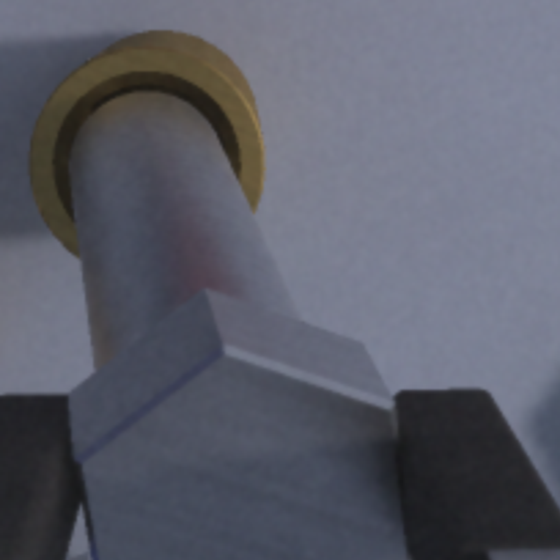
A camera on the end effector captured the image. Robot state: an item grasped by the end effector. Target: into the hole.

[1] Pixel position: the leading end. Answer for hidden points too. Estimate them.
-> [146, 167]

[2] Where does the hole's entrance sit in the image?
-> [146, 165]

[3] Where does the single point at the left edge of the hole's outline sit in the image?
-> [66, 165]

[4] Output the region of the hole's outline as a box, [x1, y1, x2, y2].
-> [66, 85, 226, 244]

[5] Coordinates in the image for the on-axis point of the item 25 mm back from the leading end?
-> [163, 227]

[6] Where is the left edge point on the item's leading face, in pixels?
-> [68, 169]

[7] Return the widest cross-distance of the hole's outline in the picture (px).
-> 160

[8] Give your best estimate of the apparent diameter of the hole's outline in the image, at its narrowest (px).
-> 158

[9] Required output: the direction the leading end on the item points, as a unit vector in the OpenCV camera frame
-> [-0.12, -0.31, 0.94]

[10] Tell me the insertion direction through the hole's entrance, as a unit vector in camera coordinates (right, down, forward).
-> [0.00, -0.17, 0.99]

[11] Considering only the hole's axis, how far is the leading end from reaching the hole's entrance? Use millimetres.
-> Hard to tell from nearly end-on: probably 0 to 5 mm. A look from the side would help.

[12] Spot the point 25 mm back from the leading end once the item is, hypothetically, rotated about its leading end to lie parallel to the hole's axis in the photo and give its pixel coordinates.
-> [135, 194]

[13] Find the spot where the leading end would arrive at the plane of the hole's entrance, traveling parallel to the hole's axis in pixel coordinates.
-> [146, 165]

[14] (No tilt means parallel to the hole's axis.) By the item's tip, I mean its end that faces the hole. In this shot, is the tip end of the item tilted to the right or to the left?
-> It's tilted to the left.

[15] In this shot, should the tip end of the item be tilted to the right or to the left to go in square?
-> It should be tilted to the right.

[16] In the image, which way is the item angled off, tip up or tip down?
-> Tip up

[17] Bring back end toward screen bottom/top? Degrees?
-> Toward screen top, 9°
